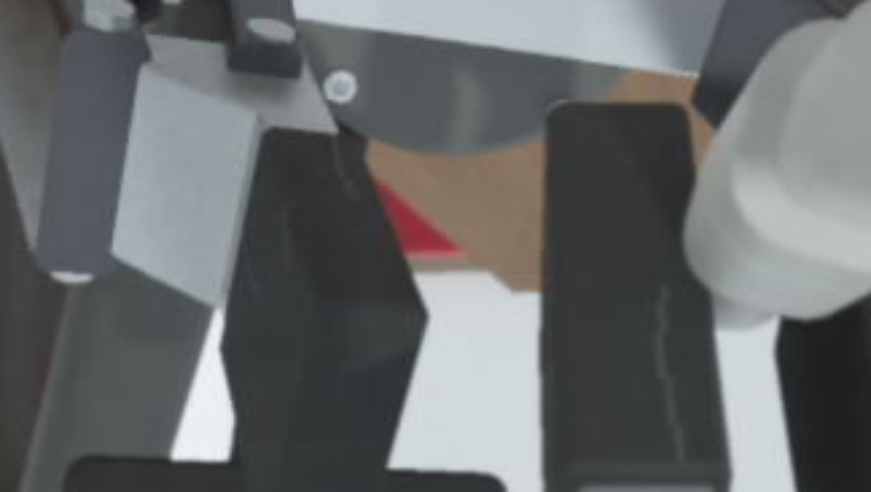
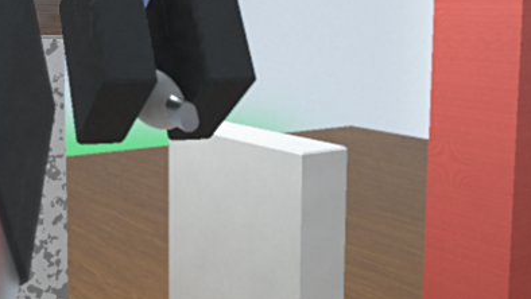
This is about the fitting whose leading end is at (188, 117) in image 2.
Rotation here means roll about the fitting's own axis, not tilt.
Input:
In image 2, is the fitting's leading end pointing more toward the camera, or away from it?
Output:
Toward
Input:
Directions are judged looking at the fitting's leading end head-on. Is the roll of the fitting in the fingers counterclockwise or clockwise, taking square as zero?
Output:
Counterclockwise
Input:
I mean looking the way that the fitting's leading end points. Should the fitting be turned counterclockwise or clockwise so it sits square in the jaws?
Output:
Counterclockwise
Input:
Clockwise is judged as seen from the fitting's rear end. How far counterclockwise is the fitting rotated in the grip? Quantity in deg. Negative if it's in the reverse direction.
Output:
-17
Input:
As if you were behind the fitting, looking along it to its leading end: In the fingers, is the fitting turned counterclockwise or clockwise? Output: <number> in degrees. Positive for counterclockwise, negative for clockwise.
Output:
-17
